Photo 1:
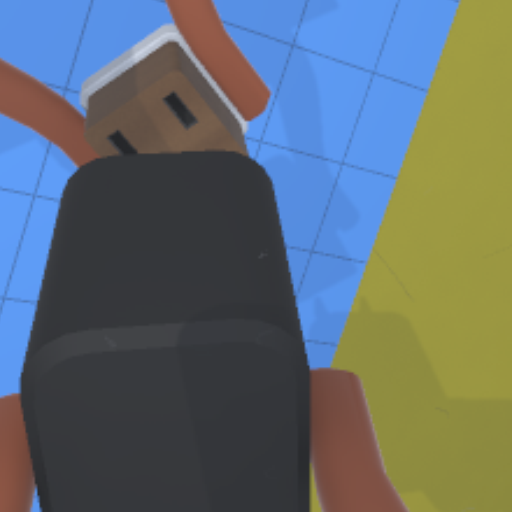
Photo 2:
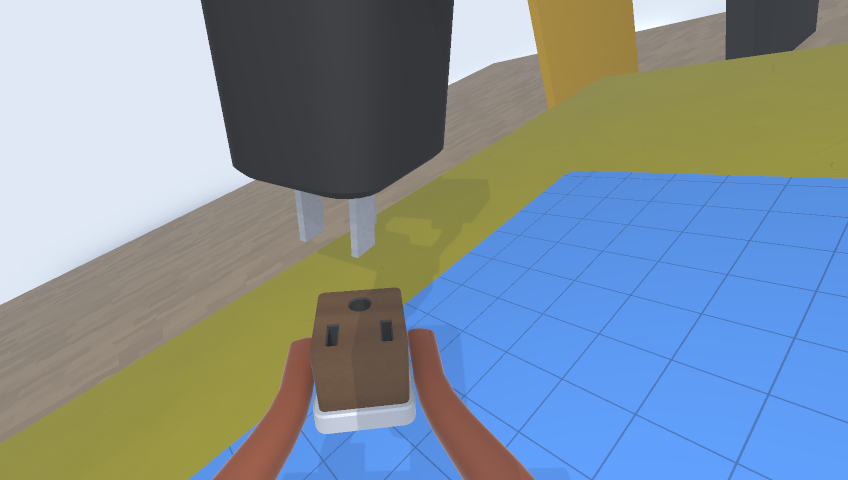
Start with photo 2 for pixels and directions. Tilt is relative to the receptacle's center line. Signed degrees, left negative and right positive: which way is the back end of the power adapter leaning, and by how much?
+2°
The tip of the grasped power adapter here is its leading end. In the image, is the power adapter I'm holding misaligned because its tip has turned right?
No
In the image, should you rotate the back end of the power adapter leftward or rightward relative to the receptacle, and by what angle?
Leftward, 2°
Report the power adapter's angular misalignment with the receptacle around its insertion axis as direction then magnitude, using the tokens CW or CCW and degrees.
CW 33
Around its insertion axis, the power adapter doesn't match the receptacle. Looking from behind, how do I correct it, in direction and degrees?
Counter-clockwise by 33°
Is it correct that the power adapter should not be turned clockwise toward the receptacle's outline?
Yes
